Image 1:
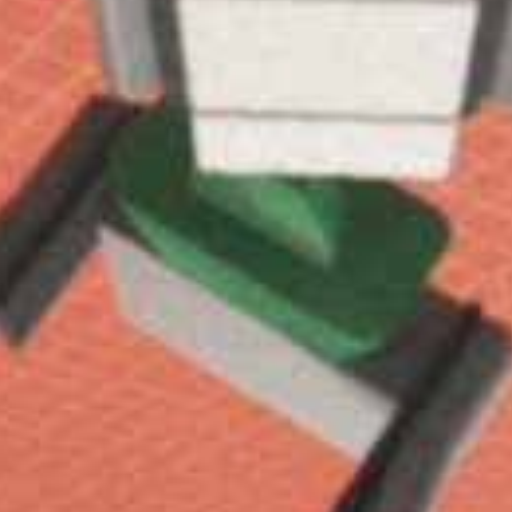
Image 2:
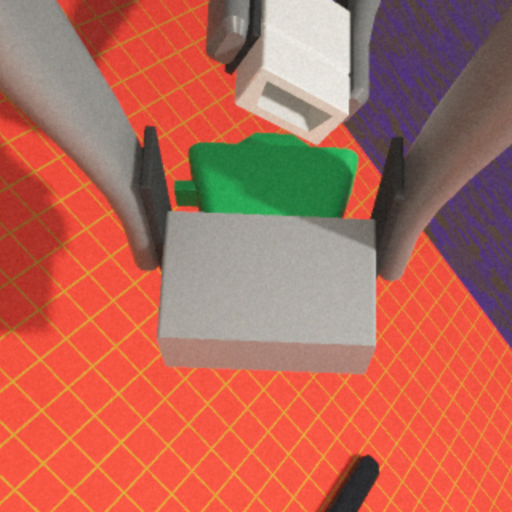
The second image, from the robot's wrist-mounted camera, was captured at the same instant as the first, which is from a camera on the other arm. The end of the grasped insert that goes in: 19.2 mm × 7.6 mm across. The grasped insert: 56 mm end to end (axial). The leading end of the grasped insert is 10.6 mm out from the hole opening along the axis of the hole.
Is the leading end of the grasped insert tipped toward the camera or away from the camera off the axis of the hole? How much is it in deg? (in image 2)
0°

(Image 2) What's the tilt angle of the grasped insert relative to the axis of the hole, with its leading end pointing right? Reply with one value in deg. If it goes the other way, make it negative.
0

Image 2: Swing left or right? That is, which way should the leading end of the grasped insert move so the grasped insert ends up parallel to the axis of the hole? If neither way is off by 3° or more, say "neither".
neither

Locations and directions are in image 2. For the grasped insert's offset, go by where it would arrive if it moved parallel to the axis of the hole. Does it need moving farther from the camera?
Yes.

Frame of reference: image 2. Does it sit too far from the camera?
No.

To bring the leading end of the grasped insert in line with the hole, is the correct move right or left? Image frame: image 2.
right

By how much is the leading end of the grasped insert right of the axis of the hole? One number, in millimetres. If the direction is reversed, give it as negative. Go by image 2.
-4.1

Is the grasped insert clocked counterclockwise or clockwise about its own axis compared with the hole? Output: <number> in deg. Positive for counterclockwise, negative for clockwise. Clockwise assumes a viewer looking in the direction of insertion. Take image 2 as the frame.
31

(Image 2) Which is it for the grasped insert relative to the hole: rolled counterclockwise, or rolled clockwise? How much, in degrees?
counterclockwise, 31°
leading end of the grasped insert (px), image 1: (278, 162)
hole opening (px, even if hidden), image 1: (324, 114)
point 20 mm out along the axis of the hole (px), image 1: (321, 203)
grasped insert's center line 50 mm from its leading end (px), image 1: (283, 336)
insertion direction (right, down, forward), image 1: [0.03, -0.26, -0.96]
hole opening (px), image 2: (292, 109)
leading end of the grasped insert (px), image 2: (274, 138)
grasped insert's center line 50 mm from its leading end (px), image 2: (266, 333)
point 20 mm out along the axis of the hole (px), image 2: (290, 180)
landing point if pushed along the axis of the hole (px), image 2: (275, 100)
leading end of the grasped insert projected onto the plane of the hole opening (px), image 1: (276, 112)
